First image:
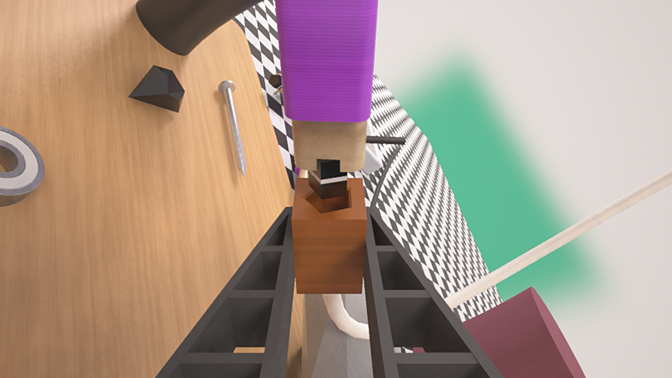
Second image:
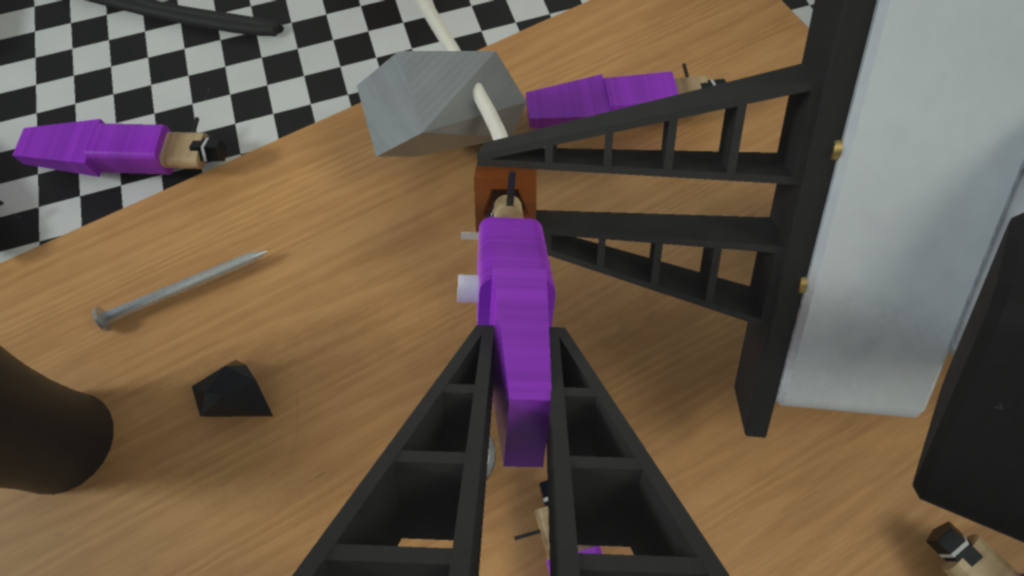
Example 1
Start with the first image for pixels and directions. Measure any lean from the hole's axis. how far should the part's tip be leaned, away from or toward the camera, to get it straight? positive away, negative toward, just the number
-4°
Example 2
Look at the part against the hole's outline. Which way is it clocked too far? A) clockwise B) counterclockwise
A
